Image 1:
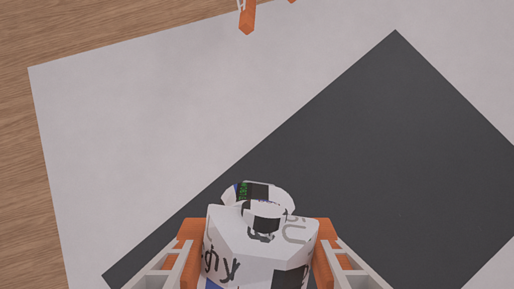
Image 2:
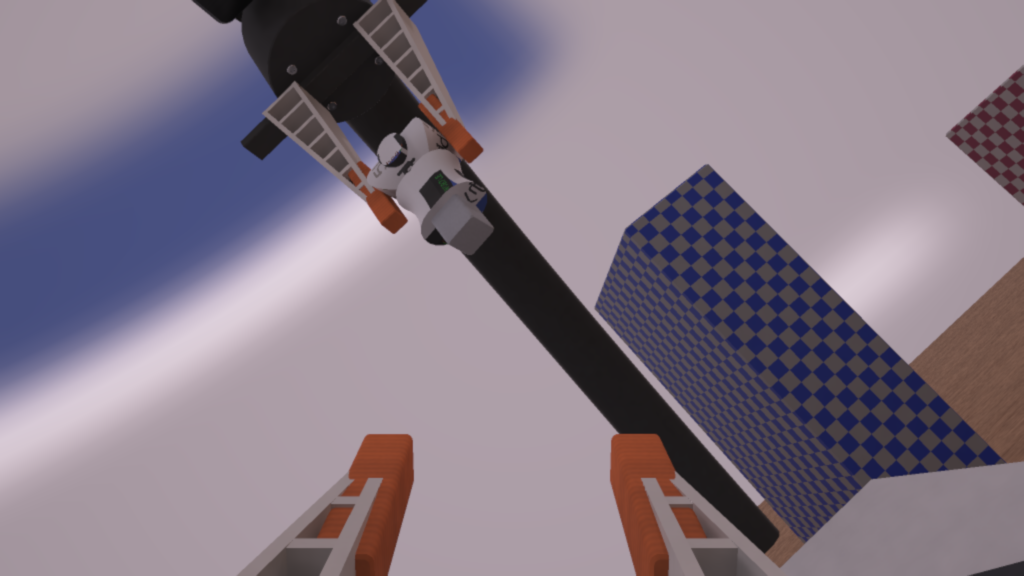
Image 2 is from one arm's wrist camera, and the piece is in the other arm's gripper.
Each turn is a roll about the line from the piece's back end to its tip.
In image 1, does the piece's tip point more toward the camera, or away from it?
away
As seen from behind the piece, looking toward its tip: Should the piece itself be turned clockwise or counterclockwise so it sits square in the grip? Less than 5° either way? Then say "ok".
counterclockwise
